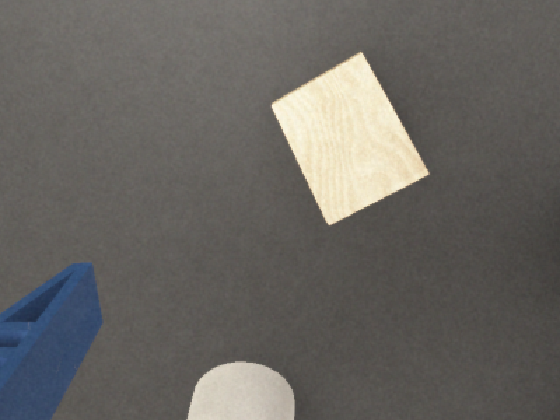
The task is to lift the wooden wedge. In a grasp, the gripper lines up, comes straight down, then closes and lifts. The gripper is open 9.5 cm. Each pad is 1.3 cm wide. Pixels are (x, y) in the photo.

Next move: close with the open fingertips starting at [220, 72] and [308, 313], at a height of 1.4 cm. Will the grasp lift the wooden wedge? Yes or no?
No
